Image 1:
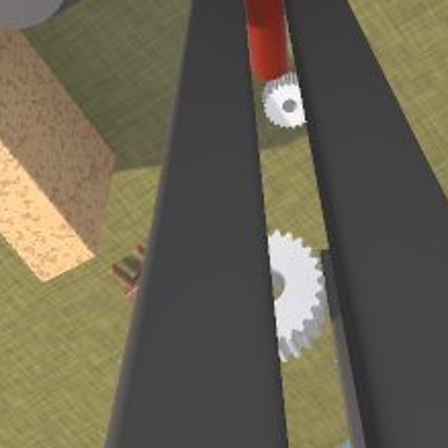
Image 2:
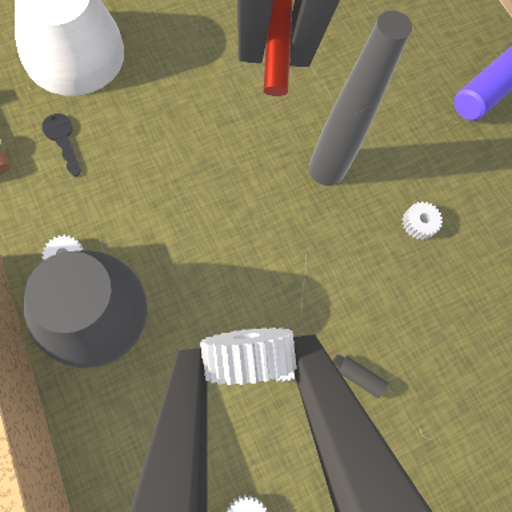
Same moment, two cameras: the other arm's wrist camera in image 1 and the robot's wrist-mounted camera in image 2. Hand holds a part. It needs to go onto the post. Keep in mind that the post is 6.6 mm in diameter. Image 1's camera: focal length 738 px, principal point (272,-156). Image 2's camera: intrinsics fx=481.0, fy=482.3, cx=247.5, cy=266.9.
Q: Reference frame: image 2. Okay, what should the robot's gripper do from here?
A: Tilt the part's back end 9 deg left and 3 deg towards the camera, pivoting on its leading end. Shift the part 4.3 mm right and 4.5 mm away from the camera. Then guide it straight on.
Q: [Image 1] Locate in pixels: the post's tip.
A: (270,65)
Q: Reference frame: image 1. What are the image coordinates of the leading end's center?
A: (269,284)
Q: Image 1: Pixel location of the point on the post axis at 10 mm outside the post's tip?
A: (273,102)
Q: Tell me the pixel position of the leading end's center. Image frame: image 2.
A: (246,336)
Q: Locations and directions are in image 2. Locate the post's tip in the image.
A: (275,91)
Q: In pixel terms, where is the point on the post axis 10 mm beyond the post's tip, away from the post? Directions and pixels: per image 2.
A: (273,128)
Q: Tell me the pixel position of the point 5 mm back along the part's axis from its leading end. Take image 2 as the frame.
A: (248,355)
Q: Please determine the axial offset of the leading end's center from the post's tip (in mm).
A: 64.0 mm
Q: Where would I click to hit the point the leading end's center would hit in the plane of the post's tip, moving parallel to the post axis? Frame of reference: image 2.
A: (259,83)
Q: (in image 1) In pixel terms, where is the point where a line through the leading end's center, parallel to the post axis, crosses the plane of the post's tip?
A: (245,87)
